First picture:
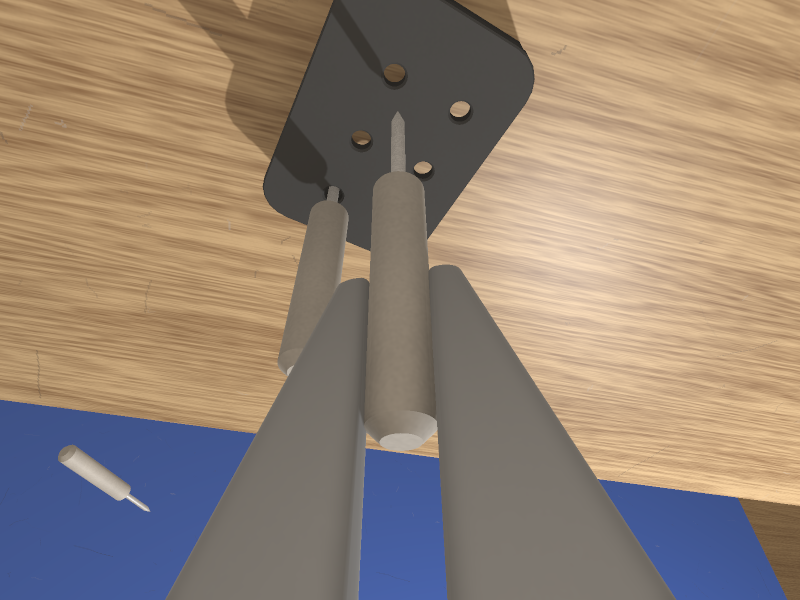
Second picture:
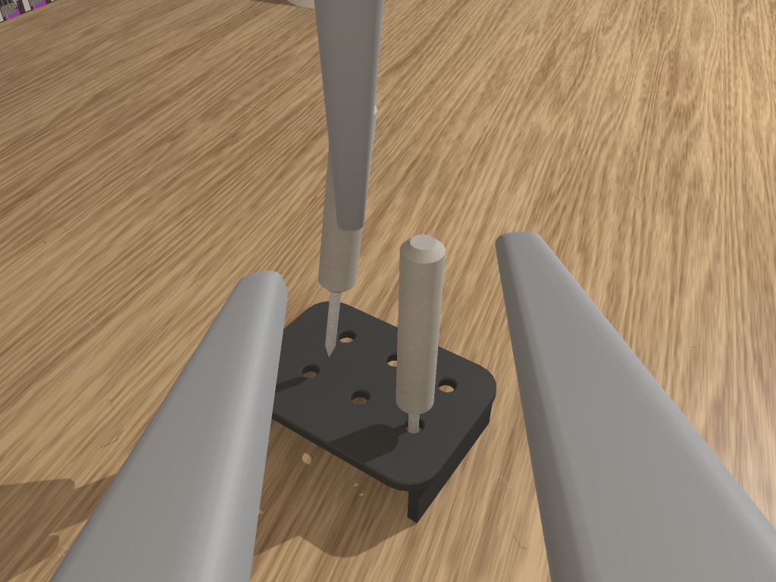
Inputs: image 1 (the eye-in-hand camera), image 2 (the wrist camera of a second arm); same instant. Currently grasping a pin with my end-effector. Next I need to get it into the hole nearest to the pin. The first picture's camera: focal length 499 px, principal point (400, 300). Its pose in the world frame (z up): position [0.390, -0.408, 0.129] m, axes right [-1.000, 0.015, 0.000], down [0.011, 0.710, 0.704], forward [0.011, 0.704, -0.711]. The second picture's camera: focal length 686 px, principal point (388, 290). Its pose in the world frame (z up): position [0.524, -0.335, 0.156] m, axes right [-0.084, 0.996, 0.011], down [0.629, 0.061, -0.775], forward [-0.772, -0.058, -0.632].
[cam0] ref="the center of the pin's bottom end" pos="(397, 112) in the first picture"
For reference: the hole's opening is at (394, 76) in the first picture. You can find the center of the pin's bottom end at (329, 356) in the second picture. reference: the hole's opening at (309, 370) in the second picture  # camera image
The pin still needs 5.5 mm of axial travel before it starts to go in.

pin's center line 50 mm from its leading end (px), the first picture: (399, 288)
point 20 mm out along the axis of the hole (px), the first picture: (393, 116)
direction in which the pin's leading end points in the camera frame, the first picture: [-0.01, -0.78, 0.62]
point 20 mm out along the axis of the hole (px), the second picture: (305, 316)
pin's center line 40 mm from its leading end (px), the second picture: (341, 237)
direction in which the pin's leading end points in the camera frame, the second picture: [-0.13, 0.77, 0.63]
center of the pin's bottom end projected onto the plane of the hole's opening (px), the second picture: (330, 370)
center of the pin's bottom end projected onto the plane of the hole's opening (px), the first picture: (397, 101)
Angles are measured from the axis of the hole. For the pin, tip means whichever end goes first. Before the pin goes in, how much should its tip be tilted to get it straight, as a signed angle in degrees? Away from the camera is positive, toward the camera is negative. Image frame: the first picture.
+7°
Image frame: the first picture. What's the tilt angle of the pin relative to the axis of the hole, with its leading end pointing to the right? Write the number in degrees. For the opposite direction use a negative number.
-1
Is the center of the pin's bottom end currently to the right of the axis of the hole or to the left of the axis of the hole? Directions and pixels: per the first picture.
right
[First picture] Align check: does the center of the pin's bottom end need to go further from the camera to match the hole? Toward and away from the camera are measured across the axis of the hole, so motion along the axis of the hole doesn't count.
no
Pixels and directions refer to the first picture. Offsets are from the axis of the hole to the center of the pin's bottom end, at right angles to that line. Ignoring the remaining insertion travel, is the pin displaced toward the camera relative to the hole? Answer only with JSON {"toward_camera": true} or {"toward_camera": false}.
{"toward_camera": false}
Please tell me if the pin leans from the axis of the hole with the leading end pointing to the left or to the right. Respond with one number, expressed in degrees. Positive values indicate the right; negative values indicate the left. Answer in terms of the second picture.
-7
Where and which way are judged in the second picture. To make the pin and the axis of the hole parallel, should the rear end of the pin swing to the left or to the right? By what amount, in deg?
left, 7°
